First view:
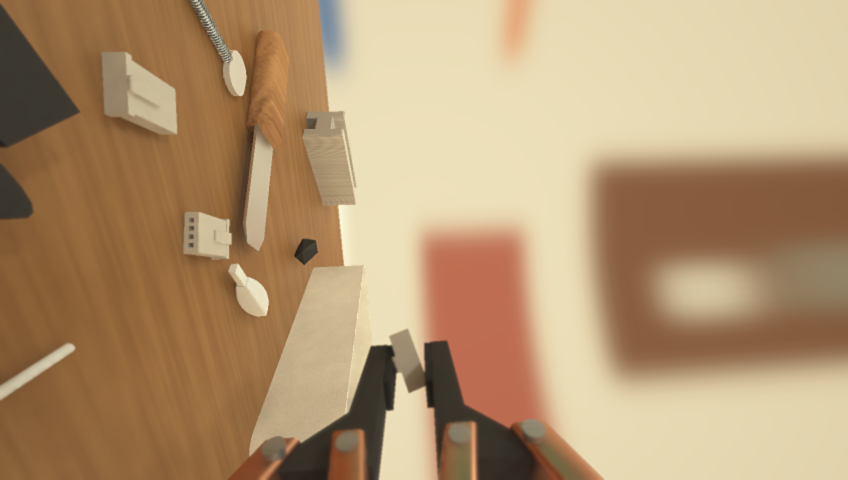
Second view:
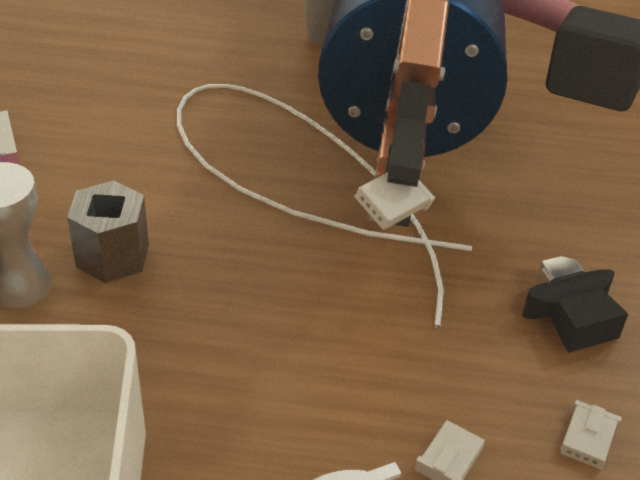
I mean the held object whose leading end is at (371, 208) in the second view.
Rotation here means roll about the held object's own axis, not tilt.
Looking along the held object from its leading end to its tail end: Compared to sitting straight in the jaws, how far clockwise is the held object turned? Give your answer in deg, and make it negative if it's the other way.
18
